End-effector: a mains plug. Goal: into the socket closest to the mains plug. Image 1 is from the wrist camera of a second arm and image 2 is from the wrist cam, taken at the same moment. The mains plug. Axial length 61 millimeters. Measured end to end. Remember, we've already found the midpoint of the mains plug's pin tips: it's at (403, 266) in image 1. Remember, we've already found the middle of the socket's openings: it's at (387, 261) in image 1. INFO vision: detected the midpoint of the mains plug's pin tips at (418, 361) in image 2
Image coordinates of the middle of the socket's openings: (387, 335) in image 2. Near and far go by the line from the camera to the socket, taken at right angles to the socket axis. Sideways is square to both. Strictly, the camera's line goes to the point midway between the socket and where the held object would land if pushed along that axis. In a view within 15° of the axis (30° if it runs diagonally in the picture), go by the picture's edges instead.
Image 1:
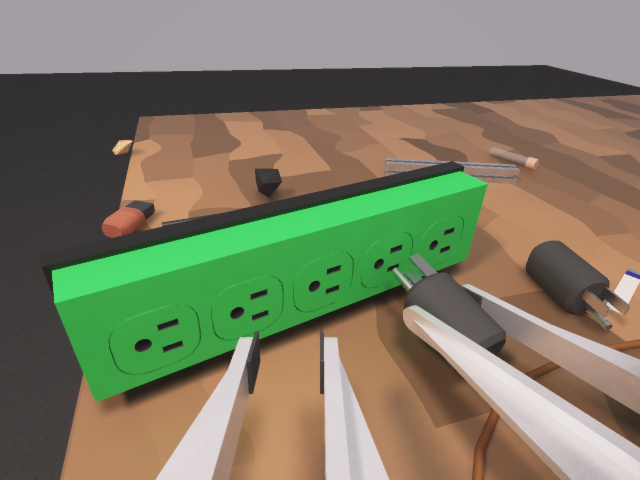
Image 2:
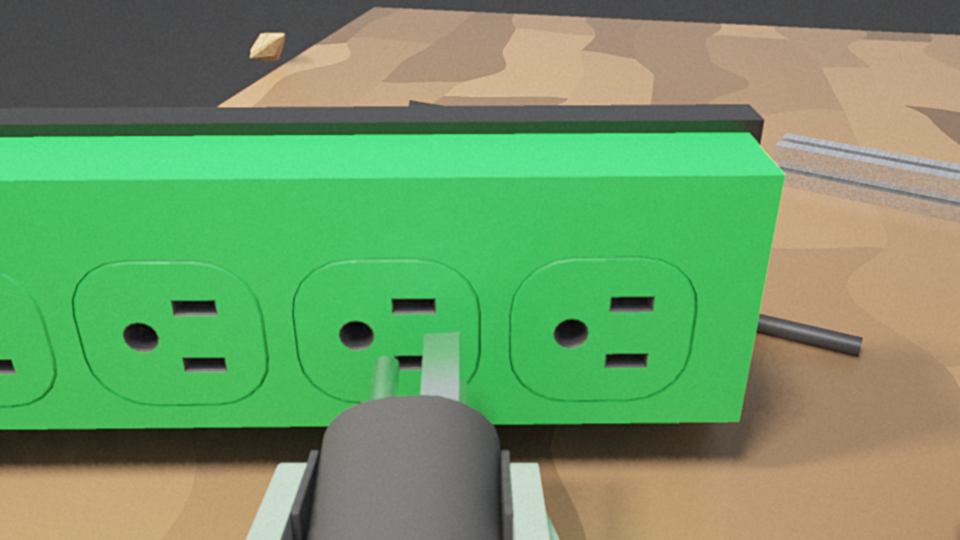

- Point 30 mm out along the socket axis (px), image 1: (425, 291)
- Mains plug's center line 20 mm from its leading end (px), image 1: (426, 292)
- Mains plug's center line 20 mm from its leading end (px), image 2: (412, 449)
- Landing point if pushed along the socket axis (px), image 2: (420, 342)
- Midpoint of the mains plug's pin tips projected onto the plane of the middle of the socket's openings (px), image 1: (395, 260)
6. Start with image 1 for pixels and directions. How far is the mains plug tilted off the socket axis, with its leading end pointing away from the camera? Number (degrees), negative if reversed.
-7
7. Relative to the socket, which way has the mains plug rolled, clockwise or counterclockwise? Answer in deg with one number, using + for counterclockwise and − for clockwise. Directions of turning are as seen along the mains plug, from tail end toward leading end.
+5
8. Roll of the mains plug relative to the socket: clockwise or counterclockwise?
Counterclockwise
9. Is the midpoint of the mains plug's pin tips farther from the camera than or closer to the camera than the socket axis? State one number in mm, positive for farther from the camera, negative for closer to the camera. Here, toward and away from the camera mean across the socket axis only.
+5
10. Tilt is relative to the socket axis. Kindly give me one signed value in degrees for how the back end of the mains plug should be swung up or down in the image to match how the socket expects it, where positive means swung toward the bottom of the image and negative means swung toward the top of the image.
-9°
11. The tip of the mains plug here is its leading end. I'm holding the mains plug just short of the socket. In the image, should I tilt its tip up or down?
Down
